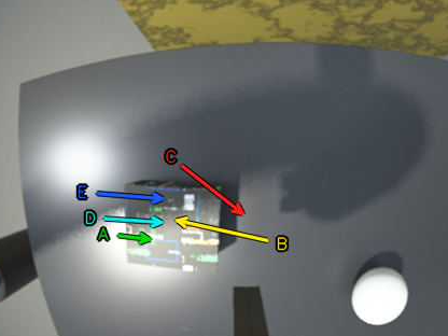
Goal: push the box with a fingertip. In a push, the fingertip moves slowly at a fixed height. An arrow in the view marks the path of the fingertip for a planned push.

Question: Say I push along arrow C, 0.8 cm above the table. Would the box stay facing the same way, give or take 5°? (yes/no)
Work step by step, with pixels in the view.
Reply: The push goes from (182, 166) to (242, 213).
In the view, it goes mostly right.
The center of mass is at (175, 222). Projected to the push's height, it's at (178, 218).
The push's line passes above the center of mass.
Pushing right, above the center of mass, turns it clockwise.
Answer: no
